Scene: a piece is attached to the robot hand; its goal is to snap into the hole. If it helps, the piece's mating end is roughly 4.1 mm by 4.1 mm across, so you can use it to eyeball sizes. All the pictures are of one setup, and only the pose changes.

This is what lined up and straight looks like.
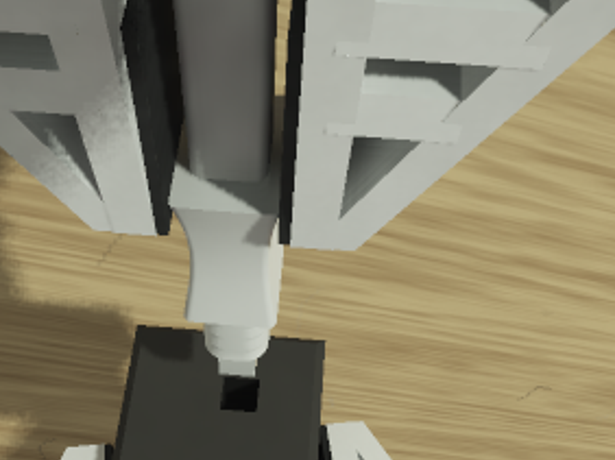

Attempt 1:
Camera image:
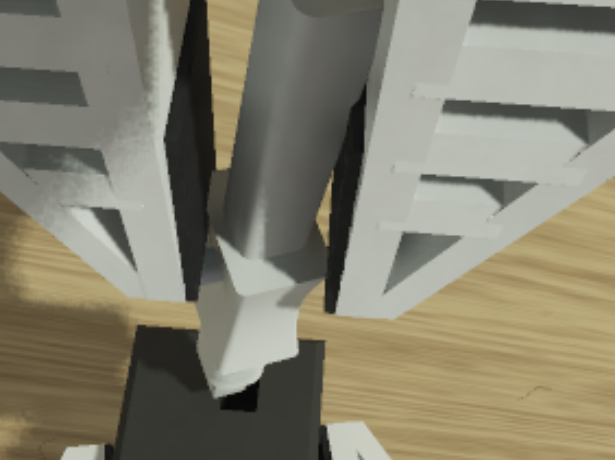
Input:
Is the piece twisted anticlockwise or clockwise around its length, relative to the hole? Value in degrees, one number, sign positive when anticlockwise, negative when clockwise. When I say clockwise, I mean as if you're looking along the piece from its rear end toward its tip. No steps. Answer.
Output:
25
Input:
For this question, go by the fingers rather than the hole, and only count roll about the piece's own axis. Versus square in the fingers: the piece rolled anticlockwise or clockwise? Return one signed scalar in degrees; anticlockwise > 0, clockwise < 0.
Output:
24
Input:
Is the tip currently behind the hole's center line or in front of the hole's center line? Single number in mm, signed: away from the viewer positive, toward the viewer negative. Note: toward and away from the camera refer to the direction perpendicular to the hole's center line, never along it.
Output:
0.6
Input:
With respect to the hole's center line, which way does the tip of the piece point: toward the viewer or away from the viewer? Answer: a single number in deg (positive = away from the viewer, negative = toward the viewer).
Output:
5
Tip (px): (223, 380)
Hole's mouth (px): (239, 394)

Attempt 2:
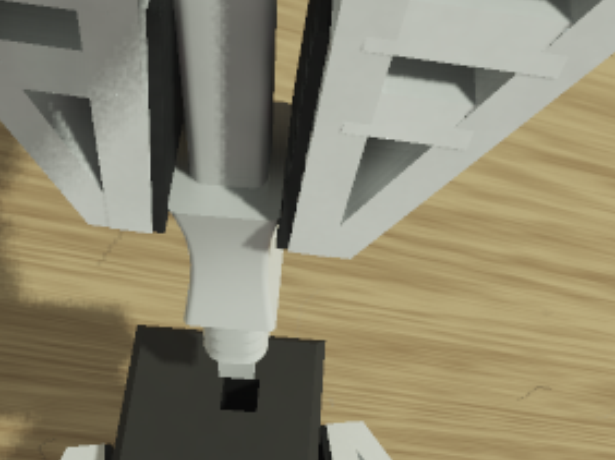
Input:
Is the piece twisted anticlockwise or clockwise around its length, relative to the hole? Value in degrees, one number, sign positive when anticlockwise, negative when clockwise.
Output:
0
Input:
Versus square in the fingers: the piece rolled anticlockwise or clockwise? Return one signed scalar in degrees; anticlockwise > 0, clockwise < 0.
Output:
0
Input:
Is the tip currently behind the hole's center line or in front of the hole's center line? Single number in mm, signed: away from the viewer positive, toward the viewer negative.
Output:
0.0
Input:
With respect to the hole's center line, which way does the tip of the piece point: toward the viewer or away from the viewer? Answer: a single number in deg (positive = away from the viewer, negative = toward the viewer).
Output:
0
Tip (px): (238, 363)
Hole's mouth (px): (239, 394)

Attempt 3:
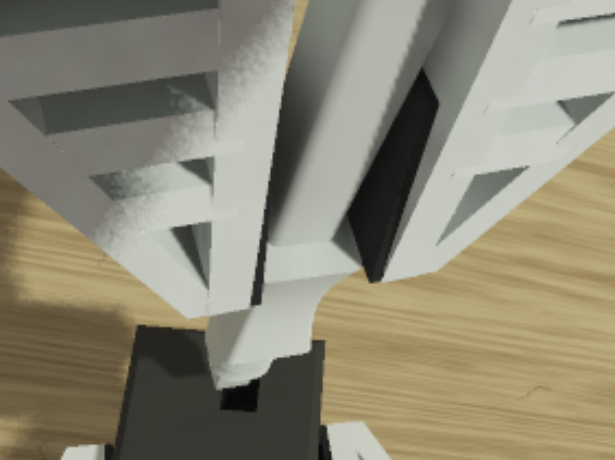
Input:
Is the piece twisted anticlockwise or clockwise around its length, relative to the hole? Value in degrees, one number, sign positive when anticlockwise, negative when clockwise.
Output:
20
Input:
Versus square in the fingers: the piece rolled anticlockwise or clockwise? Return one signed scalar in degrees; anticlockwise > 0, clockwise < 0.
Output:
0
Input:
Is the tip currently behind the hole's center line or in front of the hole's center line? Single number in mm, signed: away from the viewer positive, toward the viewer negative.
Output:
0.1
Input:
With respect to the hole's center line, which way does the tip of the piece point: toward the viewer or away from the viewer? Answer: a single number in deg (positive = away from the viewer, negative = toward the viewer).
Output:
6
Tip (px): (228, 371)
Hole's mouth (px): (239, 394)

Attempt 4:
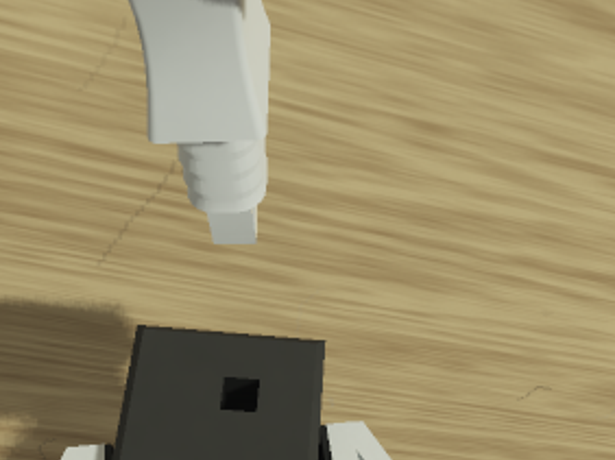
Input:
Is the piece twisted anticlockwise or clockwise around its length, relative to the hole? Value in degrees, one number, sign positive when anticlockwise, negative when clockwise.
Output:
4
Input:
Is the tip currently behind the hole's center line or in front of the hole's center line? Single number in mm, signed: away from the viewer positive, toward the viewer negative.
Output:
3.6
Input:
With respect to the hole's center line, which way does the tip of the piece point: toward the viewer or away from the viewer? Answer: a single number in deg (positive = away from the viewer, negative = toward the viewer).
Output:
1
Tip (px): (236, 227)
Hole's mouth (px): (239, 394)

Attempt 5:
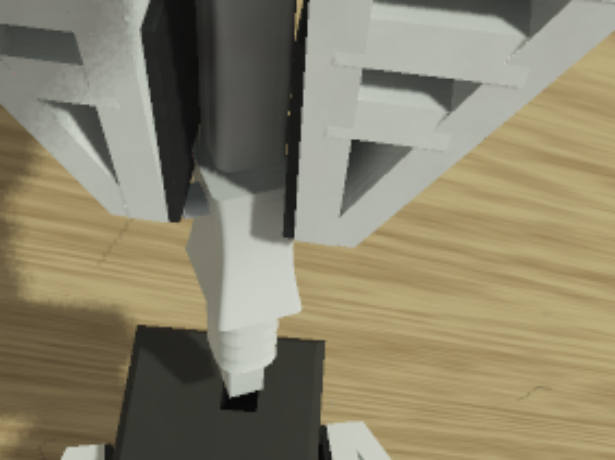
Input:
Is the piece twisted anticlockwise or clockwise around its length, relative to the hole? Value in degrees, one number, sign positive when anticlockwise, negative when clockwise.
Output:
24
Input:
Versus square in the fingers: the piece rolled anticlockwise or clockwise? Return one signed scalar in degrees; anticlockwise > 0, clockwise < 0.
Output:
28
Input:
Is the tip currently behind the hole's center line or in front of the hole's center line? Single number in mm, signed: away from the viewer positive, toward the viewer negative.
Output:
-1.2
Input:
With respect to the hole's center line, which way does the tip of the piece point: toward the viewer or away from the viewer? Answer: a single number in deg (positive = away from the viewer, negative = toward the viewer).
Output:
-8
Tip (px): (241, 380)
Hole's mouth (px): (239, 394)

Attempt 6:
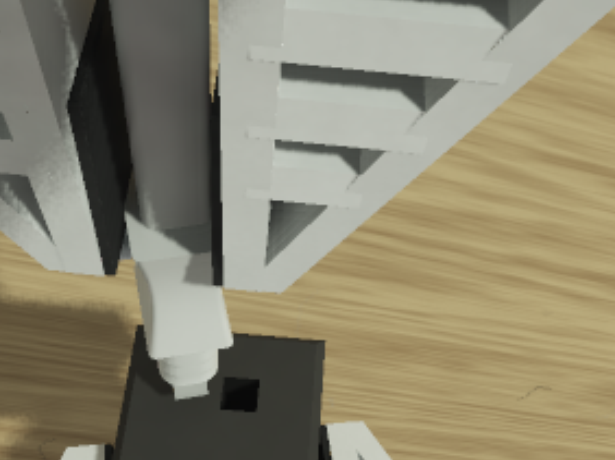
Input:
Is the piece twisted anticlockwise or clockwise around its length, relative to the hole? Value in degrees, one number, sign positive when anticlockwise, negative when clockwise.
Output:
17
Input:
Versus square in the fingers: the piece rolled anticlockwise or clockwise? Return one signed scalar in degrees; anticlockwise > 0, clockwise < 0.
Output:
17
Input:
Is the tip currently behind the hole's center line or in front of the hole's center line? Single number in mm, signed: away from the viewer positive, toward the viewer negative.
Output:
1.1
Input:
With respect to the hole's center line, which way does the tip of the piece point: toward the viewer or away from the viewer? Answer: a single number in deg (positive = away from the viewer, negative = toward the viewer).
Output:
-1
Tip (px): (188, 383)
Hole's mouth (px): (239, 394)

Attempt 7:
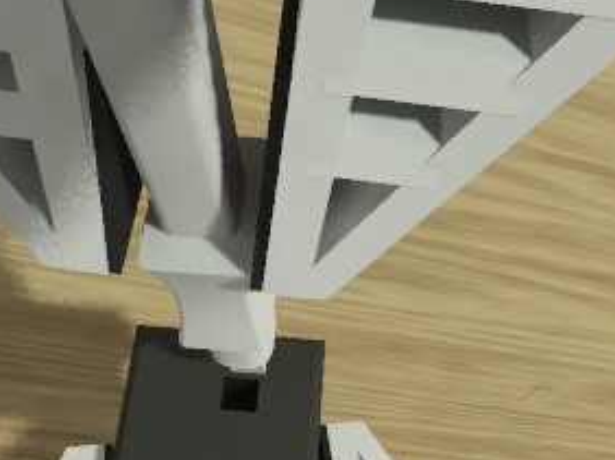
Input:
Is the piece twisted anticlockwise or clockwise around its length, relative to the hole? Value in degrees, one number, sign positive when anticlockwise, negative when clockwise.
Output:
-2
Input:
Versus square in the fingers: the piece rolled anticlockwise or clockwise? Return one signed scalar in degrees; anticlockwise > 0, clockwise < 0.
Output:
-1
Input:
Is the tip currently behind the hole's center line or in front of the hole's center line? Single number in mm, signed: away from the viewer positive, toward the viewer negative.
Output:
1.0
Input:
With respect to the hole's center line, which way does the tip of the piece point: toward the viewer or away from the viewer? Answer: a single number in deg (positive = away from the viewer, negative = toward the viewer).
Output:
8
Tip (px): (250, 357)
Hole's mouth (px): (239, 394)
